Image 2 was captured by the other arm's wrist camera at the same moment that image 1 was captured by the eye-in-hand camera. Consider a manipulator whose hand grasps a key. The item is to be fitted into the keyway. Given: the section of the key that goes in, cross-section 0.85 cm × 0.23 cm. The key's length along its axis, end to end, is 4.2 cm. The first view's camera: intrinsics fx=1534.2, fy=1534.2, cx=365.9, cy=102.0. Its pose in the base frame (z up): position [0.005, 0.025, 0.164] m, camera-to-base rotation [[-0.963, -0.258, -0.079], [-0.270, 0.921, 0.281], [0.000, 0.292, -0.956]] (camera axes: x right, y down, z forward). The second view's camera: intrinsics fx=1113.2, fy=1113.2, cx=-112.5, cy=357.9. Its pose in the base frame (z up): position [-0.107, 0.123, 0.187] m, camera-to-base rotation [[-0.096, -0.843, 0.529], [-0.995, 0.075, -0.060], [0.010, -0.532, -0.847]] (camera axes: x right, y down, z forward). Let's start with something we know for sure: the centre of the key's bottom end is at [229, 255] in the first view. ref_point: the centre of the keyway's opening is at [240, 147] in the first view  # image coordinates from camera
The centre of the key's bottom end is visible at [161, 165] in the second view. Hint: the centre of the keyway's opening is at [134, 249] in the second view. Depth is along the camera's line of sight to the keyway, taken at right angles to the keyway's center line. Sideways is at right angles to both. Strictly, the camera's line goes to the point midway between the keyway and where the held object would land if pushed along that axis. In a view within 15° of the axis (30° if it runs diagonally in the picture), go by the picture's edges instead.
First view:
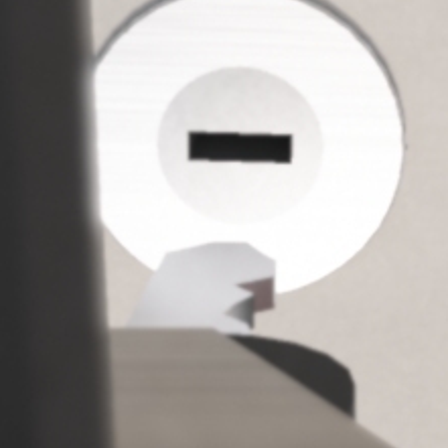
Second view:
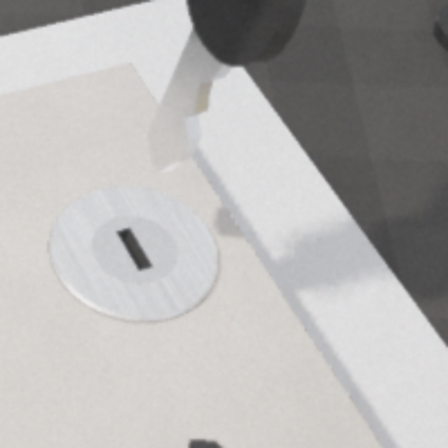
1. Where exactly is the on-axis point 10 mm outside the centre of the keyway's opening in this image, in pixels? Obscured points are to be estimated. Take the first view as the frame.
[230, 187]

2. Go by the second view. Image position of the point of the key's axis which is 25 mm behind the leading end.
[221, 31]

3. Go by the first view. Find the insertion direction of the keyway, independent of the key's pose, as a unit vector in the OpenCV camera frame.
[0.00, -0.29, 0.96]

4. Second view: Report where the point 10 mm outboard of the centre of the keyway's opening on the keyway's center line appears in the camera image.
[146, 211]

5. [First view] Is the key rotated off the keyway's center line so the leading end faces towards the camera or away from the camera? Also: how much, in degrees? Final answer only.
Away, 7°

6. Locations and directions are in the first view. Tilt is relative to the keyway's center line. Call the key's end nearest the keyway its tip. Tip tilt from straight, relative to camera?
7° away from the camera.

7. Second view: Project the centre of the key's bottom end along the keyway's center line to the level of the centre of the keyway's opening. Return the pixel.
[132, 254]

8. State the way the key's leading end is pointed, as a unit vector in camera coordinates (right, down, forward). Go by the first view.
[0.01, -0.17, 0.99]

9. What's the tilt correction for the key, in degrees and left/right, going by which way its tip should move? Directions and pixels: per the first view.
2° left

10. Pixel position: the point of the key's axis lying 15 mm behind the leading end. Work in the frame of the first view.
[206, 318]

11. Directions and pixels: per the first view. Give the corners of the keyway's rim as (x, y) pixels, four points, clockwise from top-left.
[188, 130], [292, 133], [292, 164], [188, 160]

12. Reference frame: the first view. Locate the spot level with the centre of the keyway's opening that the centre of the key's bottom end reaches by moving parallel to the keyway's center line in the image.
[251, 156]

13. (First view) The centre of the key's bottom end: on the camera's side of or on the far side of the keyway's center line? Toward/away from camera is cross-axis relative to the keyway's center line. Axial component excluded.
Far side

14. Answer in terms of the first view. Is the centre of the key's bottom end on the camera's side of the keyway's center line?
No

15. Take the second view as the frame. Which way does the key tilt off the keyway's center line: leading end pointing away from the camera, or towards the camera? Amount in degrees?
Towards, 5°
